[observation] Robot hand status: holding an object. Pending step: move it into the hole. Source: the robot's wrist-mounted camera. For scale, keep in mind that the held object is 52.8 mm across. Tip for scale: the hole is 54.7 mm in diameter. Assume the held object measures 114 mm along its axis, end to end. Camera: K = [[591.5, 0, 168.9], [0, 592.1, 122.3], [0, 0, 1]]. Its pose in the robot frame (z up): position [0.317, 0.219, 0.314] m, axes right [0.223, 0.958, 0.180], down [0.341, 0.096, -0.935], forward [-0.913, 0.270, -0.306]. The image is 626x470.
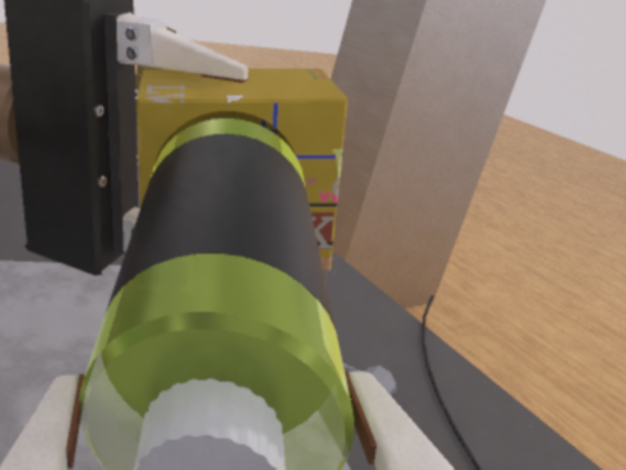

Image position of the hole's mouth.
(225, 180)
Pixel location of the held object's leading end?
(226, 187)
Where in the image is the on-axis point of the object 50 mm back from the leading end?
(221, 272)
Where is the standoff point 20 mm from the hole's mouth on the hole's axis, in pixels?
(229, 205)
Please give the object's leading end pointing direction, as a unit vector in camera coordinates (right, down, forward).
[0.12, -0.36, 0.93]
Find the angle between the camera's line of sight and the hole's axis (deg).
26°
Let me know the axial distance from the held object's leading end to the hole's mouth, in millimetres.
14.0 mm
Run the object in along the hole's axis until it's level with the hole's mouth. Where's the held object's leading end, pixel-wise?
(224, 170)
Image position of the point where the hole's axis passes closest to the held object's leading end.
(228, 197)
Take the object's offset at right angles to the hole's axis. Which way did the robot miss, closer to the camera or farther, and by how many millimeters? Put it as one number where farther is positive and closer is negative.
-3.9 mm
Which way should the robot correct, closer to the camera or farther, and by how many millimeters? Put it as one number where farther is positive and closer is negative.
+3.9 mm
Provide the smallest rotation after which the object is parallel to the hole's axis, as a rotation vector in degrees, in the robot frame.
[0, -2, 6]
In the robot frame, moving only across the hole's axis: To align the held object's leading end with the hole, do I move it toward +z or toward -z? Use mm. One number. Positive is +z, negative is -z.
-3.7
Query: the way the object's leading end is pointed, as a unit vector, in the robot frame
[-0.94, 0.33, 0.07]
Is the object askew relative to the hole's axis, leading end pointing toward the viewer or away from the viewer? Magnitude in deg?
0°
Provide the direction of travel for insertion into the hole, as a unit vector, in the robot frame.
[-0.97, 0.24, 0.03]
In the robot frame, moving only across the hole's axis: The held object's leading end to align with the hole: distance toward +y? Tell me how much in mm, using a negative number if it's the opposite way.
1.3
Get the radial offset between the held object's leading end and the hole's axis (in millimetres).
3.9 mm
